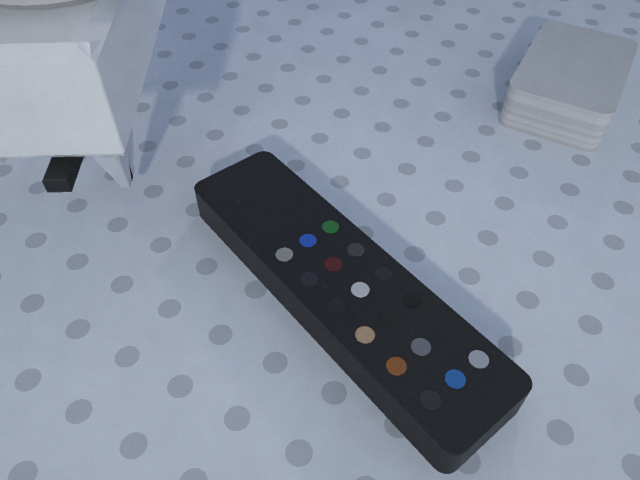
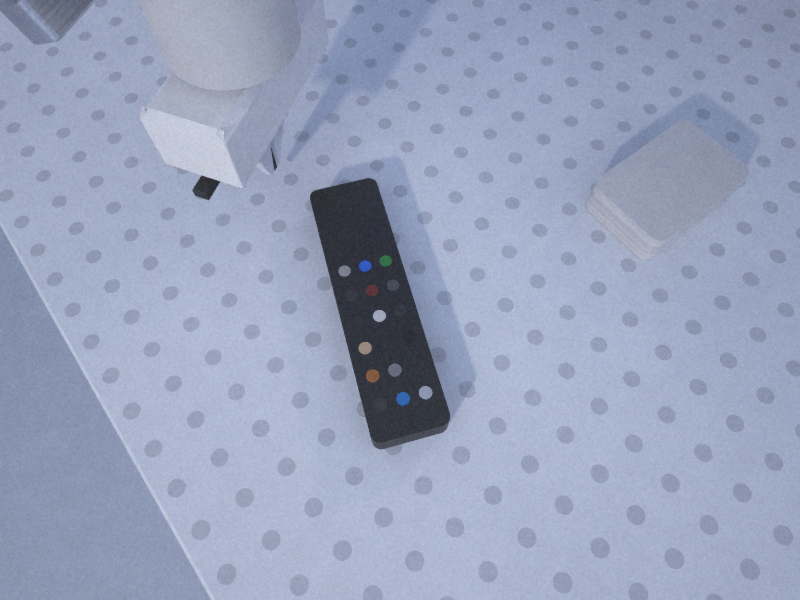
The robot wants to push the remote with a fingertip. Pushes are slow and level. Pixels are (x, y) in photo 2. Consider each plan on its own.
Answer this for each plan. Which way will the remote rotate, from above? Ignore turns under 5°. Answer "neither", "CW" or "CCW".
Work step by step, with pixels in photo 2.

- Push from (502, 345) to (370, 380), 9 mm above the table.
Center of mass: (374, 303)
Looking along the push, its line passes 44 mm left of the center of mass.
Pushing on the left turns it clockwise.
Answer: CW

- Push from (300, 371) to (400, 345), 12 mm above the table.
Center of mass: (374, 303)
Looking along the push, its line passes 30 mm right of the center of mass.
Pushing on the right turns it counterclockwise.
Answer: CCW

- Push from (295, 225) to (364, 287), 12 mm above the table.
Center of mass: (374, 303)
Looking along the push, its line passes 2 mm left of the center of mass.
The fingertip meets that side 60° from head-on, so it slides along it, and the force ends up left of the center of mass.
That turns it clockwise.
Answer: CW

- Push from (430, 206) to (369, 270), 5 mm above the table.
Center of mass: (374, 303)
Looking along the push, its line passes 17 mm right of the center of mass.
Pushing on the right turns it counterclockwise.
Answer: CCW

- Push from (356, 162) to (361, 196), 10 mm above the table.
Center of mass: (374, 303)
Looking along the push, its line passes 1 mm left of the center of mass.
That leaves almost no lever to turn it.
Answer: neither

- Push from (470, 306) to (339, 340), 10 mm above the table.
Center of mass: (374, 303)
Looking along the push, its line passes 17 mm left of the center of mass.
Pushing on the left turns it clockwise.
Answer: CW

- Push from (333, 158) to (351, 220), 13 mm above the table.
Center of mass: (374, 303)
The line of the push goes through the center of mass.
That leaves almost no lever to turn it.
Answer: neither

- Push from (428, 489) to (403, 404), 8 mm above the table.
Center of mass: (374, 303)
The line of the push goes through the center of mass.
That leaves almost no lever to turn it.
Answer: neither
